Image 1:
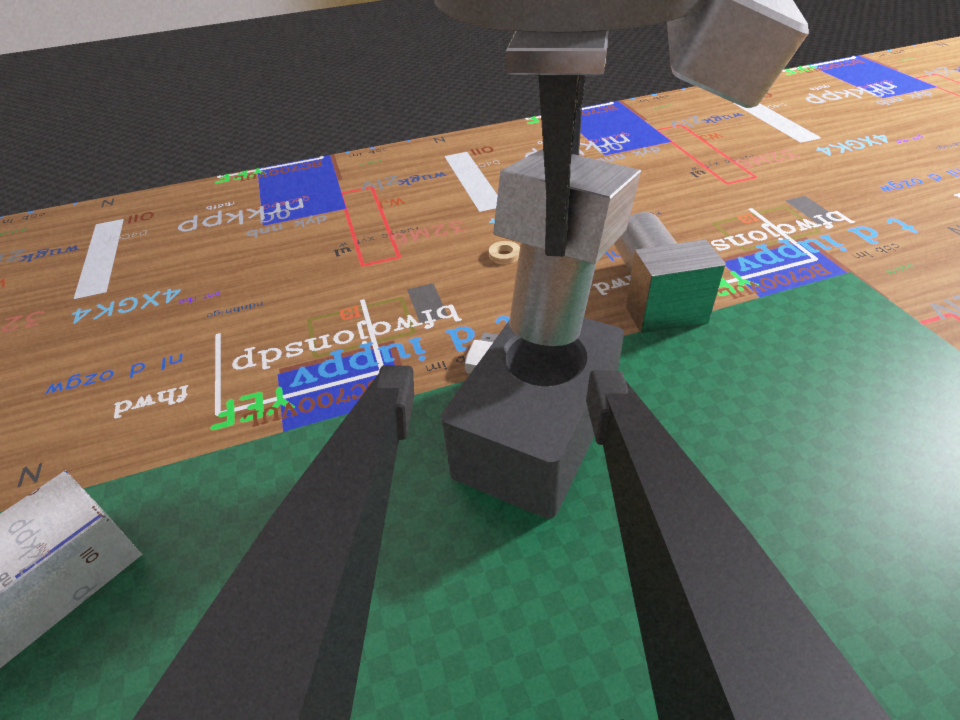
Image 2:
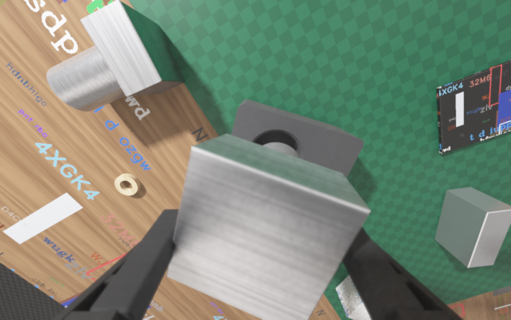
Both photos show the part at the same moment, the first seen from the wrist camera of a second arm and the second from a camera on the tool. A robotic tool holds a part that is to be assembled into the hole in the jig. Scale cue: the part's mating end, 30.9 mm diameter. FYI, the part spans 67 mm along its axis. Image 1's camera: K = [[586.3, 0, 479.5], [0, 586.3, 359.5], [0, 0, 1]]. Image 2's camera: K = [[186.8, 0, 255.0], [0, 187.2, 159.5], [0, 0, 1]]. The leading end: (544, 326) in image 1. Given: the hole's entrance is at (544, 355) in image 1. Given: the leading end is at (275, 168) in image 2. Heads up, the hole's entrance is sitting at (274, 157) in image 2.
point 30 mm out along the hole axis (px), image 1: (545, 303)
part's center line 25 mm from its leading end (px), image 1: (554, 273)
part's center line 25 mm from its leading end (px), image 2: (270, 184)
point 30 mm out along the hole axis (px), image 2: (280, 178)
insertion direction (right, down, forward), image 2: [0.00, -0.37, 0.93]
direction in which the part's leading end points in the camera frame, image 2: [0.20, -0.25, 0.95]
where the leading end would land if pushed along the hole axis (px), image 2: (273, 158)
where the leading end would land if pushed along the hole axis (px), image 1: (543, 353)
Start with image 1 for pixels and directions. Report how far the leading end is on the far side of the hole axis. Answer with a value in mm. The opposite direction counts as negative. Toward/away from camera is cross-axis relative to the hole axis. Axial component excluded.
1.2
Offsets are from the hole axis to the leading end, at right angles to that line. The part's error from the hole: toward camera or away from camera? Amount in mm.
Away from camera, 1.2 mm.
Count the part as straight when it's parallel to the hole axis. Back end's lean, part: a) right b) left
a
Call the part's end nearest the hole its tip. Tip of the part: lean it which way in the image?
Right
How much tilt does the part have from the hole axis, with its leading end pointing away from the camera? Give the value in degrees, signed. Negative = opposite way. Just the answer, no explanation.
-11
